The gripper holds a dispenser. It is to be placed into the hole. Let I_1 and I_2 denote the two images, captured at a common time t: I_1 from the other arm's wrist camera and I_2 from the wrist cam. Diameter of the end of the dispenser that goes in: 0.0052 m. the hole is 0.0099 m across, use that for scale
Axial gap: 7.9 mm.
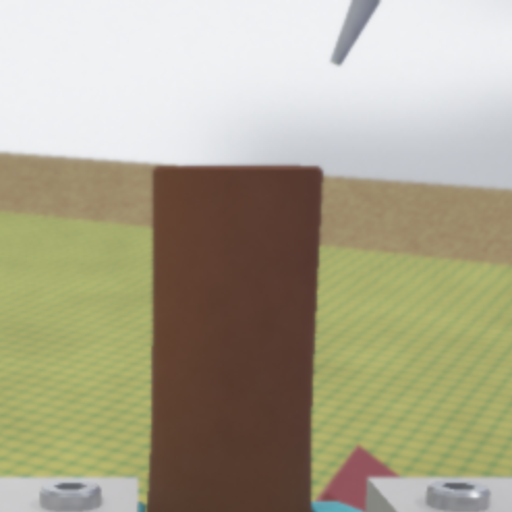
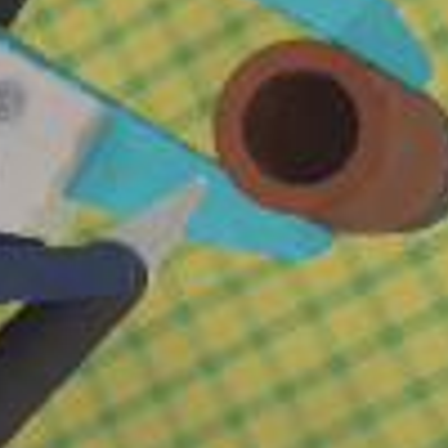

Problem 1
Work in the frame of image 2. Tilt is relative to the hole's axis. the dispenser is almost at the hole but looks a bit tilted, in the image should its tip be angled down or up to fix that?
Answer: its tip should be angled down.
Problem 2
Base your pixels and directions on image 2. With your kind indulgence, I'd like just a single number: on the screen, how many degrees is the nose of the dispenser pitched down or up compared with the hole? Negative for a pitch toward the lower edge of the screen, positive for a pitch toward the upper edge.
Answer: +22°
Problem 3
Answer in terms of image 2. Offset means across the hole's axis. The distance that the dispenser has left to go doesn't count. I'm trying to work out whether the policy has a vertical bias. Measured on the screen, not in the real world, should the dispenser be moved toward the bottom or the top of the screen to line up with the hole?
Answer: Top
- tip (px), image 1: [335, 63]
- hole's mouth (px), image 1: [237, 166]
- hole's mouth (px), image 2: [300, 127]
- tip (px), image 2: [202, 181]
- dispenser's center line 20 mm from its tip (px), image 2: [104, 281]
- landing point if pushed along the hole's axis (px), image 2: [218, 183]
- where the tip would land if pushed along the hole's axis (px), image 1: [330, 165]
